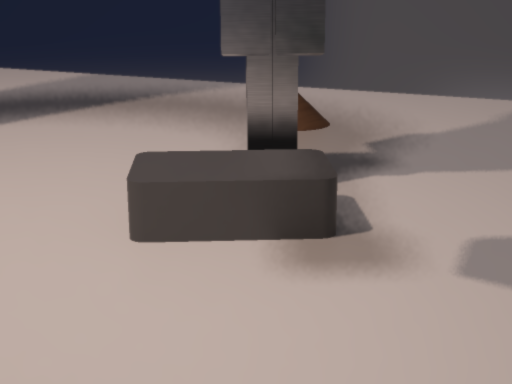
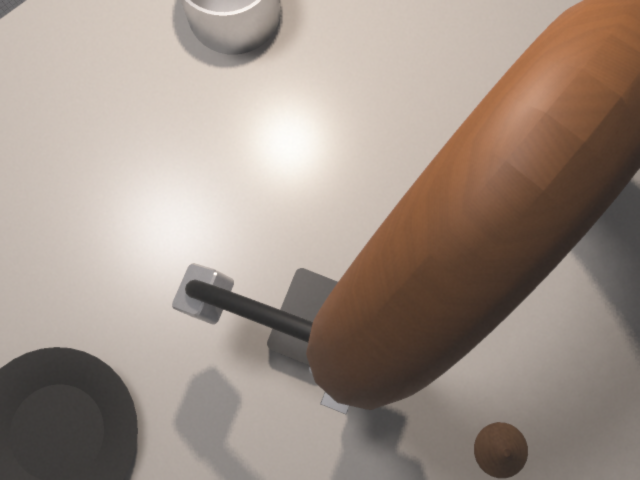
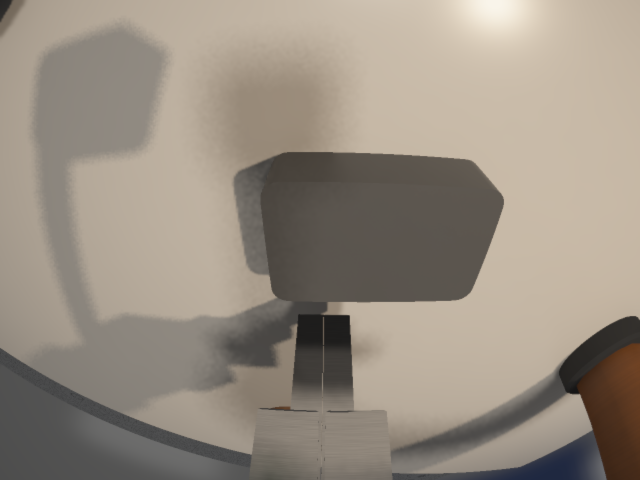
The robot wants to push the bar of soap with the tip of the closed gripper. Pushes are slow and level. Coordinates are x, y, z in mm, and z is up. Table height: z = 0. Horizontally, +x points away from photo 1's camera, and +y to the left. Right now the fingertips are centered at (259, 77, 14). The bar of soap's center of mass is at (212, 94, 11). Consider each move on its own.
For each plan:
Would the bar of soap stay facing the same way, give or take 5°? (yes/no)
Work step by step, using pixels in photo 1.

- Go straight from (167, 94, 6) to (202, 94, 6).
Center of mass: (231, 192)
Path: (228, 241) to (230, 211)
Looking along the push, its line passes 1 mm left of the center of mass.
That leaves almost no lever to turn it.
Answer: yes

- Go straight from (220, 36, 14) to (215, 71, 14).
Center of mass: (231, 192)
Path: (376, 180) to (289, 184)
The line of the push goes through the center of mass.
That leaves almost no lever to turn it.
Answer: yes

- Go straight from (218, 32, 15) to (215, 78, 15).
Center of mass: (231, 192)
Path: (387, 179) to (271, 181)
Looking along the push, its line passes 3 mm right of the center of mass.
That leaves almost no lever to turn it.
Answer: yes

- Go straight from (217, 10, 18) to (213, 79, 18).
Center of mass: (231, 192)
Path: (443, 171) to (268, 174)
The line of the push goes through the center of mass.
That leaves almost no lever to turn it.
Answer: yes

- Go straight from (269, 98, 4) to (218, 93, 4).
Center of mass: (231, 192)
Path: (226, 174) to (233, 205)
Looking along the push, its line passes 1 mm left of the center of mass.
That leaves almost no lever to turn it.
Answer: yes
